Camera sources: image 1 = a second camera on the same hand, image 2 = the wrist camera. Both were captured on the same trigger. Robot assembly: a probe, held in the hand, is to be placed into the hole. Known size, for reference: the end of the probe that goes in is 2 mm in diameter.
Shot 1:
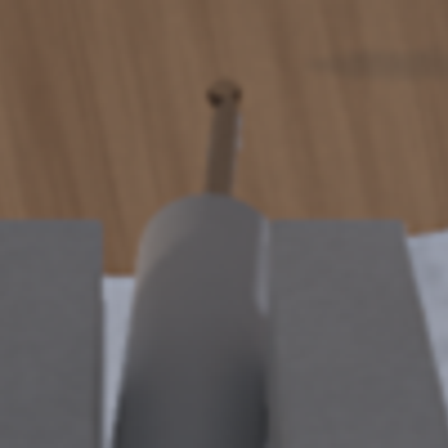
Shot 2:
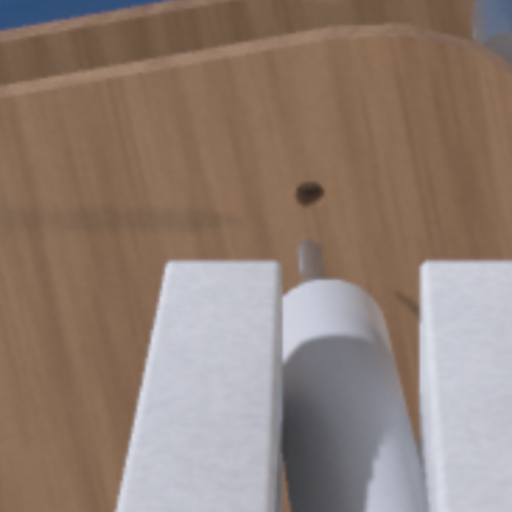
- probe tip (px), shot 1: (229, 96)
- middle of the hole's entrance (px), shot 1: (224, 95)
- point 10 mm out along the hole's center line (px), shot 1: (227, 158)
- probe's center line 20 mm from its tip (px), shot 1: (210, 257)
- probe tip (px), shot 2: (307, 239)
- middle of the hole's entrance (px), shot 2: (310, 194)
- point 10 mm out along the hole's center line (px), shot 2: (309, 250)
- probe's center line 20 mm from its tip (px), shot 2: (326, 337)
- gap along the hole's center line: 4.3 mm
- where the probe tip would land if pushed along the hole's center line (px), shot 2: (307, 216)
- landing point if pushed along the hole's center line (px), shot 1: (227, 70)
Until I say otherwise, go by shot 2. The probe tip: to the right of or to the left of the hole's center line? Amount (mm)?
0.2 mm left
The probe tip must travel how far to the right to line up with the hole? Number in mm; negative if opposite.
+0.2
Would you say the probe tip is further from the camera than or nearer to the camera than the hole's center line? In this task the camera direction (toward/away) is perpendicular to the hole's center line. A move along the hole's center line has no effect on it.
further
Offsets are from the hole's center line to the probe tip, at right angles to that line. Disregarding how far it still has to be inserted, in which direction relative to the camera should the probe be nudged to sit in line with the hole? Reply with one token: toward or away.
toward
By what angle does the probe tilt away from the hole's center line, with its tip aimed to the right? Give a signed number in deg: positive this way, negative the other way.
-4
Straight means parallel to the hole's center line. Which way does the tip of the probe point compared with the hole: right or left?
Left
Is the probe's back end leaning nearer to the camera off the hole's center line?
yes
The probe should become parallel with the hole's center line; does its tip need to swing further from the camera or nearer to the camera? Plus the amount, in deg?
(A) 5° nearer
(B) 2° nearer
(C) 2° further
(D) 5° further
A
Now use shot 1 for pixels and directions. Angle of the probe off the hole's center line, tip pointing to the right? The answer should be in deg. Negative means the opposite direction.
+5
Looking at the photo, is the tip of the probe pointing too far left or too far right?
It's pointing too far right.
